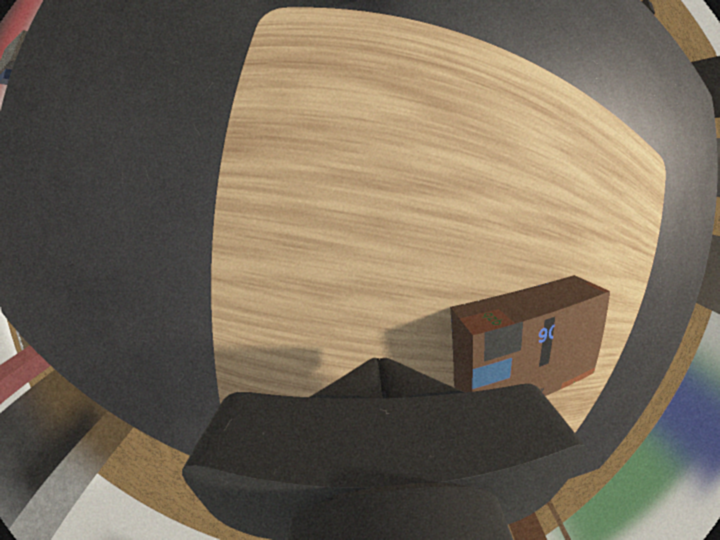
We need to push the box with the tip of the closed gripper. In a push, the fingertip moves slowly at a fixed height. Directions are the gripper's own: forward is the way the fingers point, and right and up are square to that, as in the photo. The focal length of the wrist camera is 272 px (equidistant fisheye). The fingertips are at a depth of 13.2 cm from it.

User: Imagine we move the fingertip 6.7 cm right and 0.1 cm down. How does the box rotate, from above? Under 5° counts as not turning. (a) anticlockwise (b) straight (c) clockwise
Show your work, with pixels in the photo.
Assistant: The push goes from (378, 366) to (497, 360).
In the photo, it goes mostly right.
The center of mass is at (532, 344). Projected to the push's height, it's at (543, 354).
The push's line passes through the center of mass.
Pushing right, through the center of mass, slides it with almost no turn.
Answer: b
